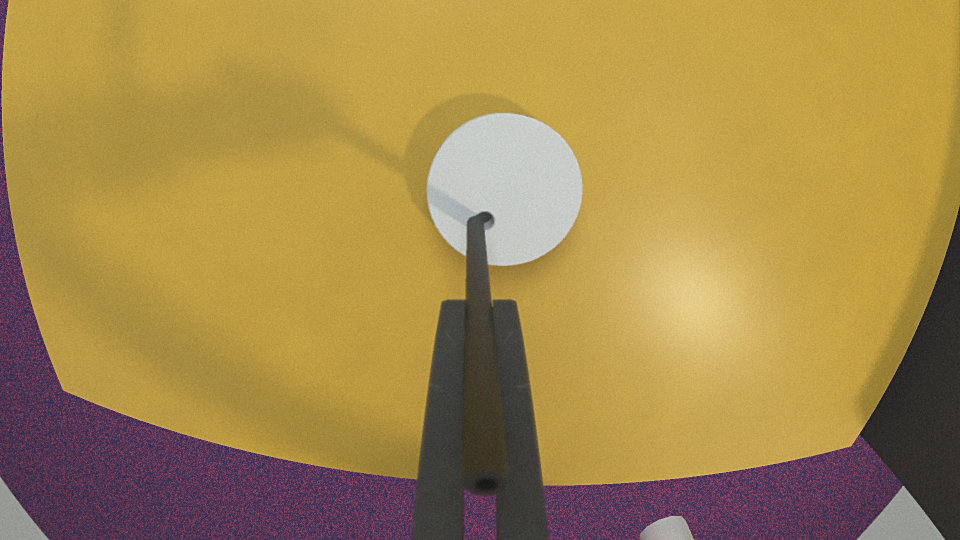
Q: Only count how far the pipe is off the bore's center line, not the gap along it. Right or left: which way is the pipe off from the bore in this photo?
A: It's off to the left.
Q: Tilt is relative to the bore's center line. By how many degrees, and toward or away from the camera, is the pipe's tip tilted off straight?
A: 2 degrees, toward the camera.
